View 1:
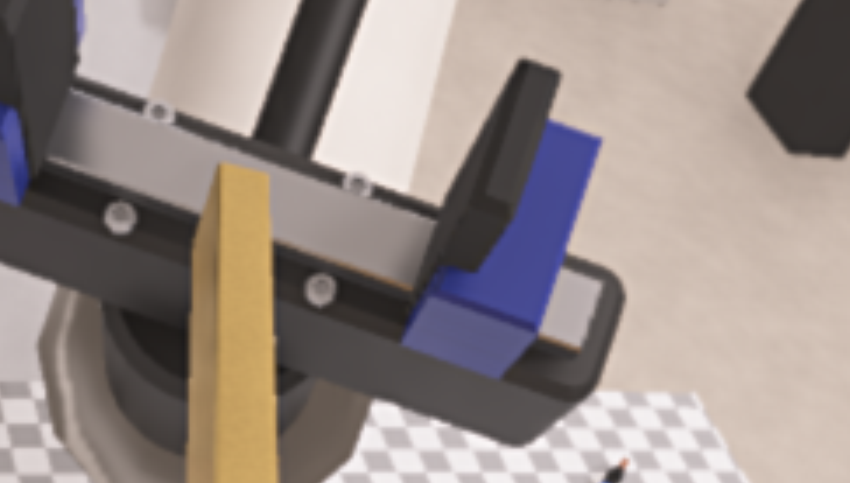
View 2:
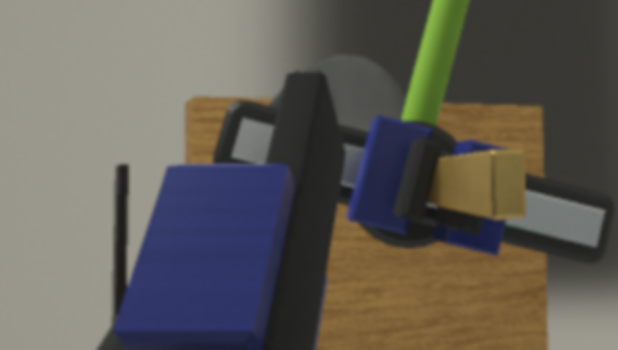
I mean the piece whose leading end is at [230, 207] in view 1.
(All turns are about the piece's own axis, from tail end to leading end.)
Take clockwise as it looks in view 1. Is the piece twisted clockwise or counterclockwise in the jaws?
Clockwise
